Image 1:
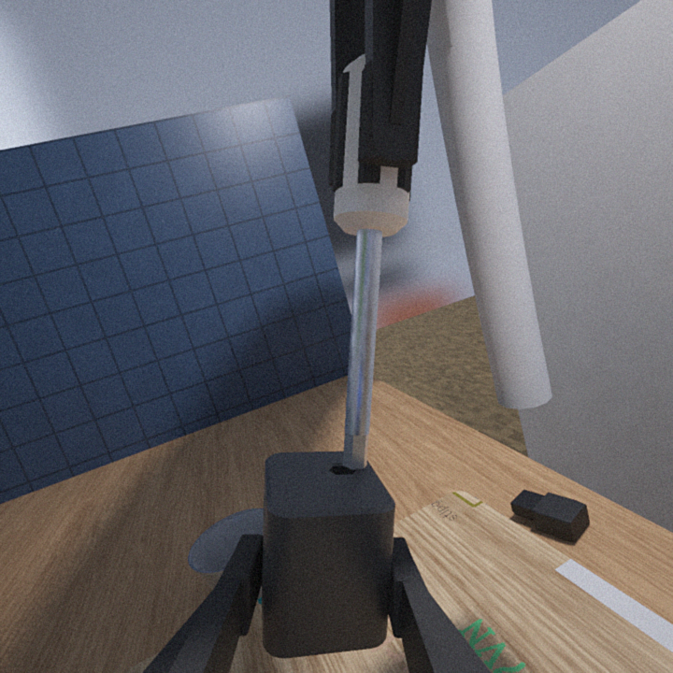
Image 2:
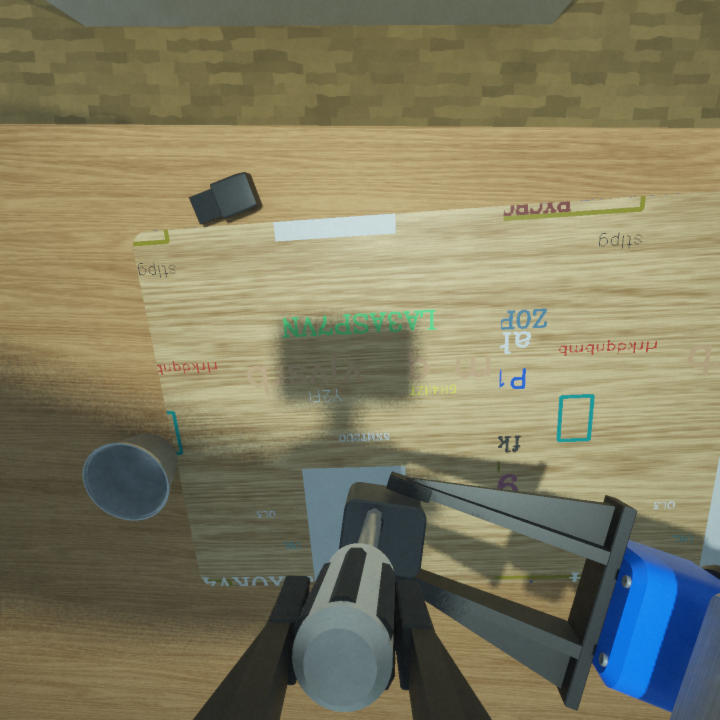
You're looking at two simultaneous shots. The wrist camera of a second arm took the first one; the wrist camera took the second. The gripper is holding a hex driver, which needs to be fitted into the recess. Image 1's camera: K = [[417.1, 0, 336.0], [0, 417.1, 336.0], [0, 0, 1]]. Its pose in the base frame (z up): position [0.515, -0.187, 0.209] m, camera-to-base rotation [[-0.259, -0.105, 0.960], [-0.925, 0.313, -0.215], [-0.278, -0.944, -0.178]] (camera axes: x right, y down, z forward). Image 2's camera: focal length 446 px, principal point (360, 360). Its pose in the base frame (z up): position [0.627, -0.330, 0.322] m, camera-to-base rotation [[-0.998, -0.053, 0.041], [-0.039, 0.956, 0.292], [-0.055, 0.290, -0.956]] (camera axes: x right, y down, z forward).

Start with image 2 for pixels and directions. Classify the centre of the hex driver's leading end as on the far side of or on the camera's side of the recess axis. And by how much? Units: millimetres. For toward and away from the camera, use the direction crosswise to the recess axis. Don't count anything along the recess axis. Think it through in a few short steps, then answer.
Image 2: tip at (374, 515), recess at (373, 524)
Image 1: tip at (354, 466), recess at (341, 468)
Let g be the gap along the axis, d the offset away from image 2's camera, and s the offset to the right in image 2
s ≈ 0.2 mm
In image 2 it looks -3.5 mm out along the axis: 0.3 g + 0.95 d = -3.5
In image 1 it looks 0.7 mm out along the axis: 0.92 g - 0.13 d - 0.37 s = 0.7
Solving: g = 0.3 mm, d = -3.8 mm
Answer: 3.8 mm to the camera's side
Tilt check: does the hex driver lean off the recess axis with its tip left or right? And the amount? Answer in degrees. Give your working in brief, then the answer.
Tip at (374, 515)
50 mm back along its center line: (365, 555)
If it were straight, that would be at (373, 560)
The difference has a component of 8.3 px left
At about 2.99 px/mm, that's 8.3 / 2.99 = 2.8 mm
Its tail end leans asin(2.8 / 50) = 3° that way, so its tip points right
Answer: 3 deg right
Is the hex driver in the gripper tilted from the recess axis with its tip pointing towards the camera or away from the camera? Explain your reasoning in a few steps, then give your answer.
Tip at (374, 515)
50 mm back along its center line: (365, 555)
If it were straight, that would be at (373, 560)
The difference has a component of 4.5 px towards the camera
At about 3.04 px/mm, that's 4.5 / 3.04 = 1.5 mm
Its tail end leans asin(1.5 / 50) = 2° that way, so its tip points away from the camera
Answer: Away
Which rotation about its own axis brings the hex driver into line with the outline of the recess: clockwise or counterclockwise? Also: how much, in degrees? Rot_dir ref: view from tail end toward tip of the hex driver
2 deg clockwise
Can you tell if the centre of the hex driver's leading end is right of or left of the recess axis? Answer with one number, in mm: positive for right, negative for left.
0.2
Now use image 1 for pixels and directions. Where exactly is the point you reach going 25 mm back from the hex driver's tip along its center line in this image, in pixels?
(360, 379)
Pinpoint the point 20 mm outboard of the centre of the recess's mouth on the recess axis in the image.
(345, 399)
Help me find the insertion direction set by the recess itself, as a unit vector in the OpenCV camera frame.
[-0.05, 0.99, 0.10]
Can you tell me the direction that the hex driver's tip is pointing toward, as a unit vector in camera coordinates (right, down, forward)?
[-0.06, 1.00, 0.03]
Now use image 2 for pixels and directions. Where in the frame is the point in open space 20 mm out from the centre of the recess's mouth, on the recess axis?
(373, 539)
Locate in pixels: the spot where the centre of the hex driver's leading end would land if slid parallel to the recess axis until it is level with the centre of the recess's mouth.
(374, 515)
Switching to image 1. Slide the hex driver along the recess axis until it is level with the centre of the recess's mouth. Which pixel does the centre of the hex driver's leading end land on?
(354, 467)
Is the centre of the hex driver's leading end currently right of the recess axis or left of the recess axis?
Right
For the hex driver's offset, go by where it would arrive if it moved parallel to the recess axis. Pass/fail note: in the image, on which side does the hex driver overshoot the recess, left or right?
Right
